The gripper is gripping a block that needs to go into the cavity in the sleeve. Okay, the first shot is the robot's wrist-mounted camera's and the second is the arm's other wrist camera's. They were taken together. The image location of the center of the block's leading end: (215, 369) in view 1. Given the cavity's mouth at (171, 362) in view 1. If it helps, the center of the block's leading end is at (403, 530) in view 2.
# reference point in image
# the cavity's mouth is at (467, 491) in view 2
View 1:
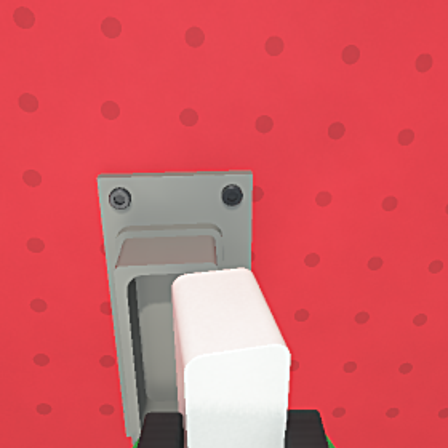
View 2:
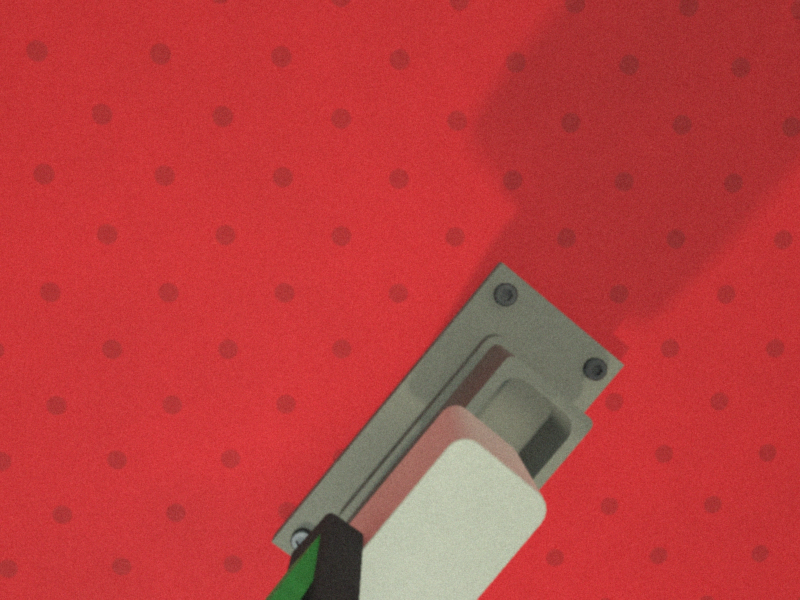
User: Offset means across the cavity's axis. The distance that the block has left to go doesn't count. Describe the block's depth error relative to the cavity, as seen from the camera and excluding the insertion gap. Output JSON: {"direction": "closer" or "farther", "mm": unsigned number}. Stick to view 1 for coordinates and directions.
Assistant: {"direction": "closer", "mm": 10.4}
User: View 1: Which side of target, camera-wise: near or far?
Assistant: Near.
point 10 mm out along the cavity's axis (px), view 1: (169, 392)
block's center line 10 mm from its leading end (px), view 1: (223, 404)
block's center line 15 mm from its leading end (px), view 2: (399, 570)
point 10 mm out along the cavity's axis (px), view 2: (476, 513)
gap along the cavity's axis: 14.2 mm
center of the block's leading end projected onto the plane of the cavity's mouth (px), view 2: (399, 496)
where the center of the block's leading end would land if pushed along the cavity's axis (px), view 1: (212, 328)
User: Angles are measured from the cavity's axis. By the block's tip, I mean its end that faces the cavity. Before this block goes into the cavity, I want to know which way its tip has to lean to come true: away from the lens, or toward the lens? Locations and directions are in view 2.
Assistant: Toward the lens
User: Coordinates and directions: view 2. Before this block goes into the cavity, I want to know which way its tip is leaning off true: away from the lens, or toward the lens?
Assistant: Away from the lens
